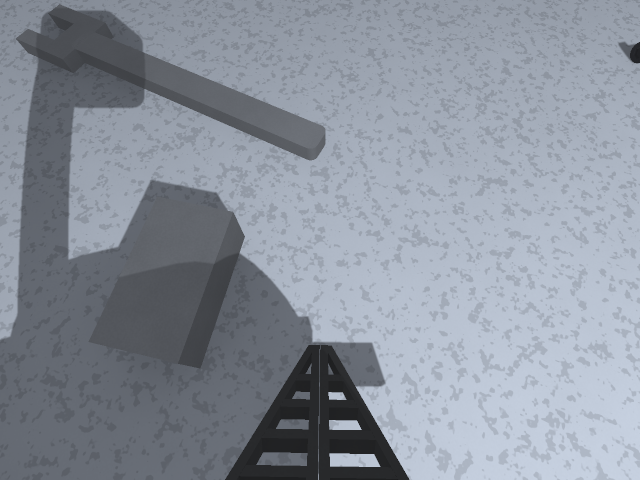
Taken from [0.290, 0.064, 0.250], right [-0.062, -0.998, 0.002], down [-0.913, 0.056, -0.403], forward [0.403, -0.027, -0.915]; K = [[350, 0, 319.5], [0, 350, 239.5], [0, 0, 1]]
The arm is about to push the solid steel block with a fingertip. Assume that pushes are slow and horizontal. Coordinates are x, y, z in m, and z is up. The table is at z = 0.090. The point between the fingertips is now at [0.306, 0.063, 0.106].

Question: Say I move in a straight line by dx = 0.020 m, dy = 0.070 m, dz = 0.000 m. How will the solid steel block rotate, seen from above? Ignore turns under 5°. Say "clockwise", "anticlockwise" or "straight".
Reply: clockwise

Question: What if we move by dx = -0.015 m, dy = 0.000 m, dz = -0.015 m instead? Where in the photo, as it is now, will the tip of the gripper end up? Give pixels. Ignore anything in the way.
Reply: [322, 392]

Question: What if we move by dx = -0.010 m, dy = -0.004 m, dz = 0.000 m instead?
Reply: [331, 376]
